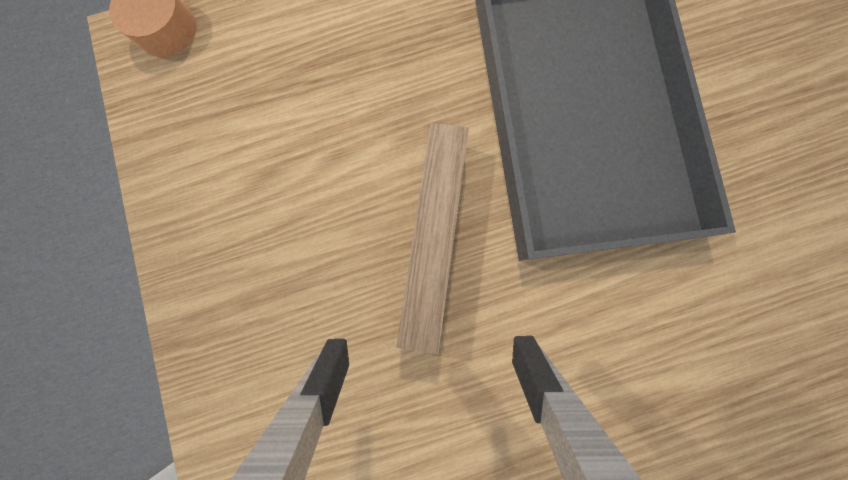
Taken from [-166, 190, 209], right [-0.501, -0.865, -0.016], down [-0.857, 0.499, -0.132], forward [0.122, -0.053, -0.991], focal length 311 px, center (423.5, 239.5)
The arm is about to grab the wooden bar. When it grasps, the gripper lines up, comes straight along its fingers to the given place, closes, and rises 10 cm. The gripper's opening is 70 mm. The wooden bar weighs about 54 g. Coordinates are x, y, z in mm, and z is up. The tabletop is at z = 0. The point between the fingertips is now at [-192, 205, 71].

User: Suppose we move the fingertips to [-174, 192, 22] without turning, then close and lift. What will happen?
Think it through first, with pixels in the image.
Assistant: Open fingertips: [373, 295] and [492, 293]
Their height above the table: 22 mm
Way in: clear.
The fingers overlap it by 9 mm from their tips.
Width at the pads: 25 mm
Once gripped, the pads press on it about 5° from head-on.
Weight: about 54 g
Center of mass: [433, 236]
The pads can hold that.
Answer: It's held firmly, and lifts cleanly.

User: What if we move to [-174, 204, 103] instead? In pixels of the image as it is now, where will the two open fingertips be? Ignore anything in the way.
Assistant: [298, 325] and [509, 322]

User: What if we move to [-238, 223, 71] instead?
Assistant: [361, 479] and [534, 477]

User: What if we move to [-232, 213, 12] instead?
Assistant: [393, 397] and [510, 396]

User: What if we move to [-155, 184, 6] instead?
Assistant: [374, 262] and [482, 260]

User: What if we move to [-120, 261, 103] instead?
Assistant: [80, 269] and [283, 265]

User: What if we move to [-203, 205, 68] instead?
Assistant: [362, 375] and [525, 372]

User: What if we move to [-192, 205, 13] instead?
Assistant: [372, 331] and [487, 329]
